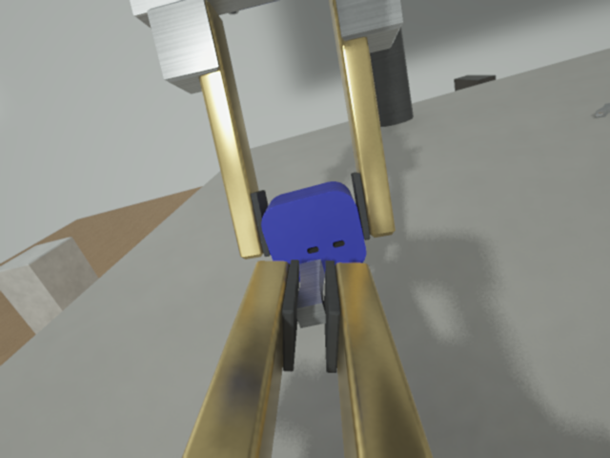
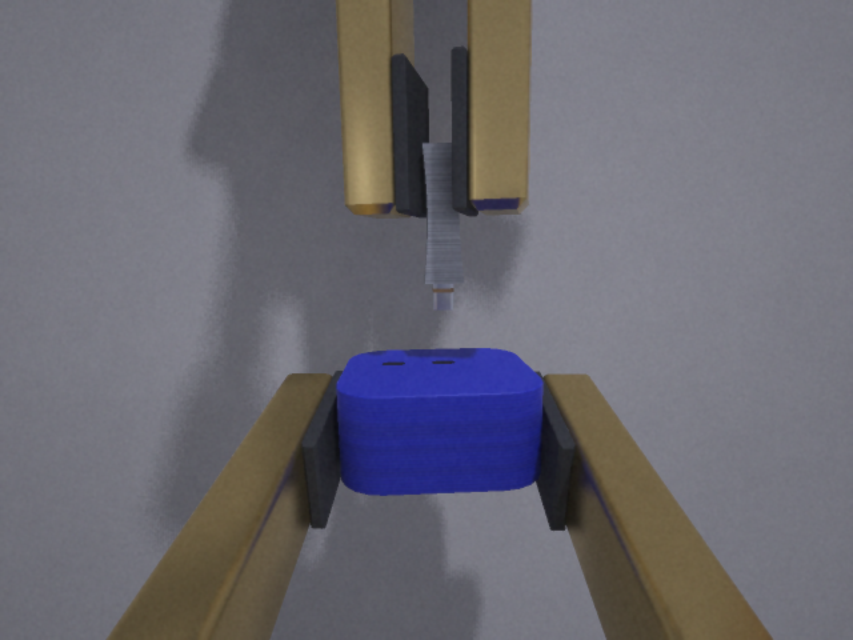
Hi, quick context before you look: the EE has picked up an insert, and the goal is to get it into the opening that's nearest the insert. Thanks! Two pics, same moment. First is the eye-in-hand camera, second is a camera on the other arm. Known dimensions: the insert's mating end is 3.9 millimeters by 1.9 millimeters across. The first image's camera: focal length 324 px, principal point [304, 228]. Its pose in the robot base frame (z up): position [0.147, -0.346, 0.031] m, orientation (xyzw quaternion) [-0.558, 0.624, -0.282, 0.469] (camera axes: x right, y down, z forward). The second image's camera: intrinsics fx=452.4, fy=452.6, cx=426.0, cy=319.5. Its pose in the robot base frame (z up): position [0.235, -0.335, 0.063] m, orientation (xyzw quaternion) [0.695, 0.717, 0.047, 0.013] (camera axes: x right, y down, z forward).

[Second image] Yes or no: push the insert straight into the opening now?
Yes. It's lined up and straight, so slide it straight in.
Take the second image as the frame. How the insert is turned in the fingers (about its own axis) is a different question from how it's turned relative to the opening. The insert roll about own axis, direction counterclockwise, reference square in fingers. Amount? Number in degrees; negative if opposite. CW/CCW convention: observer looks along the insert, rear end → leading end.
16
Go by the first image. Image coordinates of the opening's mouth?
[312, 250]
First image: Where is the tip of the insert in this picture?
[312, 262]
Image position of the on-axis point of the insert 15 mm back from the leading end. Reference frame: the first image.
[311, 286]
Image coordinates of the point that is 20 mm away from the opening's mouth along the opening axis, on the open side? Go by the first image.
[312, 277]
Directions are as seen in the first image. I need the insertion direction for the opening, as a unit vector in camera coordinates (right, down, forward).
[0.03, -0.35, 0.94]
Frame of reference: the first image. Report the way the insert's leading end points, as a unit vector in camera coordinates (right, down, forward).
[0.03, -0.35, 0.93]
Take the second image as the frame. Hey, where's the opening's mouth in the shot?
[443, 362]
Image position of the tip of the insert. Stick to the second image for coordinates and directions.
[443, 309]
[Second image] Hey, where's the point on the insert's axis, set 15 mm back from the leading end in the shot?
[442, 228]
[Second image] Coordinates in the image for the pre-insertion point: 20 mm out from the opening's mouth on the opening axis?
[442, 257]
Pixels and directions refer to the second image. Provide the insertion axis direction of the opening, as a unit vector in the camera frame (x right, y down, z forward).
[0.02, 0.99, 0.16]
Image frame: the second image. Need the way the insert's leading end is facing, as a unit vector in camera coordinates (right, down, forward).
[0.02, 0.99, 0.16]
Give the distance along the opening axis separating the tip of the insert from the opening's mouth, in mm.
10.3
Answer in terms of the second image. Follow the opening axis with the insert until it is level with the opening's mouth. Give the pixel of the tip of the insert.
[444, 362]
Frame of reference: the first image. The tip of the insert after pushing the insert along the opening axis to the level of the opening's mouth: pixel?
[312, 249]
